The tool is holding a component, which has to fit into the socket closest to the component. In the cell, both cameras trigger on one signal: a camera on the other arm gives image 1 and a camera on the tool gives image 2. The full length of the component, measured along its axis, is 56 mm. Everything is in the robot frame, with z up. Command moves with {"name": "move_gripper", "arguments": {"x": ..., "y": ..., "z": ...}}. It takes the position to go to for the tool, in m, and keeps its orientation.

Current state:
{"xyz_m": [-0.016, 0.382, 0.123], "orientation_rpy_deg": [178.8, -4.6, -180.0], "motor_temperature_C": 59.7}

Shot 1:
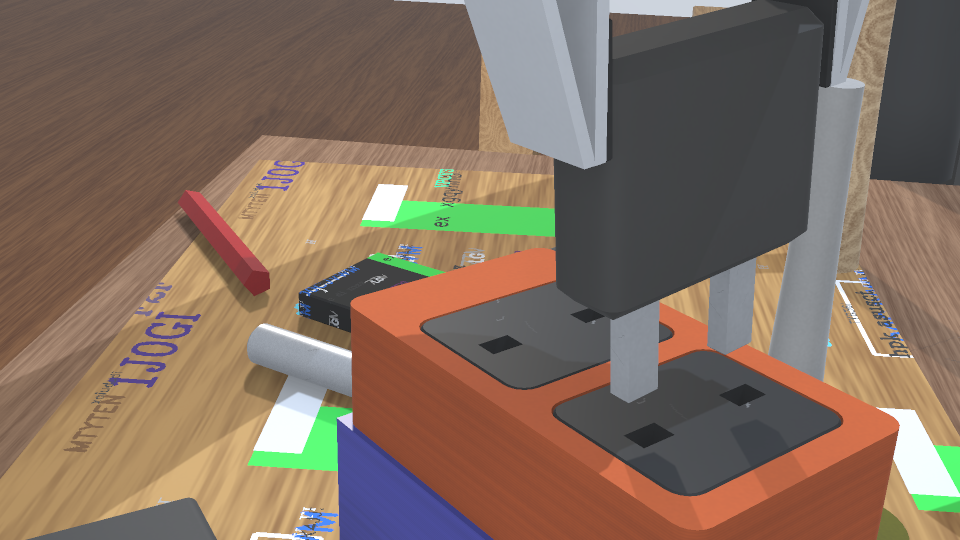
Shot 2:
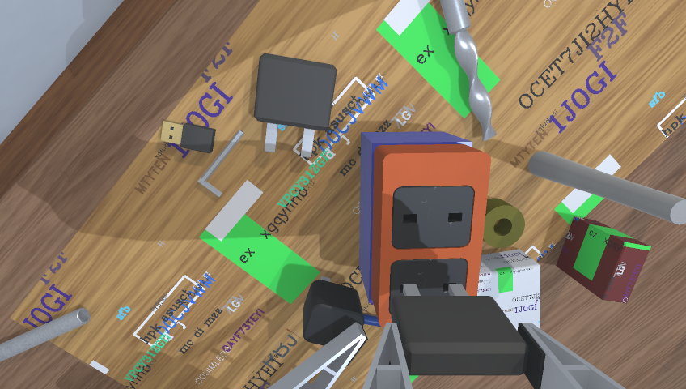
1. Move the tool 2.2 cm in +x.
{"name": "move_gripper", "arguments": {"x": 0.006, "y": 0.382, "z": 0.123}}

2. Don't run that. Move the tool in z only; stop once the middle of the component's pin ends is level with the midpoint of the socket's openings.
{"name": "move_gripper", "arguments": {"x": -0.016, "y": 0.382, "z": 0.116}}
